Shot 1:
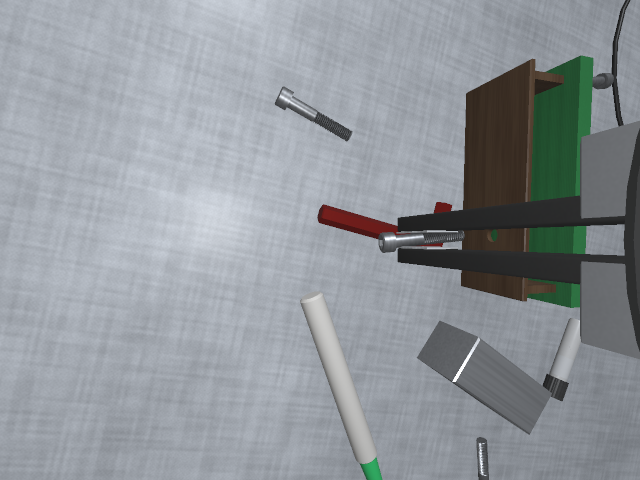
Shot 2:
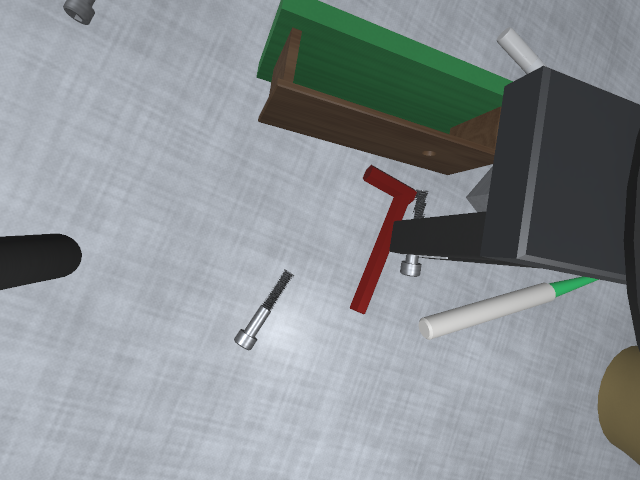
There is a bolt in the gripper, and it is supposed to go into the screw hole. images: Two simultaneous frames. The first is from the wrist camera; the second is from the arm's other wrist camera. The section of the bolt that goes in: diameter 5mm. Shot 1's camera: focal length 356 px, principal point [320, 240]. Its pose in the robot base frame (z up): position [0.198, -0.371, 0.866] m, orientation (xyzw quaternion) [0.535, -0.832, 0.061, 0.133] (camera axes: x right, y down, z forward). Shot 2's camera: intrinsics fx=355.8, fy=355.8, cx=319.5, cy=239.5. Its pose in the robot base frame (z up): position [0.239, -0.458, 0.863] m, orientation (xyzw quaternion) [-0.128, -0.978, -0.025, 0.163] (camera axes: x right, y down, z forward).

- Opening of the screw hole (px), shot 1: [492, 235]
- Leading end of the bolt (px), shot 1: [461, 234]
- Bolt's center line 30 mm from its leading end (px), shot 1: [388, 242]
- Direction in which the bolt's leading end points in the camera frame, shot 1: [0.99, -0.10, 0.14]
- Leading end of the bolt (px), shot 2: [422, 190]
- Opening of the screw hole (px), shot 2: [429, 153]
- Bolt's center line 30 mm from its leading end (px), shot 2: [410, 267]
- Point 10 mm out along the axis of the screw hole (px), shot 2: [425, 179]
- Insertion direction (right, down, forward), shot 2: [0.16, -0.99, 0.05]
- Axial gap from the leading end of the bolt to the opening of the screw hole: 14.3 mm
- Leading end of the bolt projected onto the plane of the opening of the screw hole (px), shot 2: [427, 153]
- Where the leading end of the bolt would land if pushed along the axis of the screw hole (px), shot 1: [491, 235]

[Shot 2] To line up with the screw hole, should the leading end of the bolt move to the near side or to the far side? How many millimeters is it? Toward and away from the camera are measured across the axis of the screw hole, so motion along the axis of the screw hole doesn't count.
Near side, 0.5 mm

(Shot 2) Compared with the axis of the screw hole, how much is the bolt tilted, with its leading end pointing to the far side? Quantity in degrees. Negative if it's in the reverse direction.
-10.3

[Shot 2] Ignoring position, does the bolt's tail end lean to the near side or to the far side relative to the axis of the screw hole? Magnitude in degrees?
Far side, 10.3°
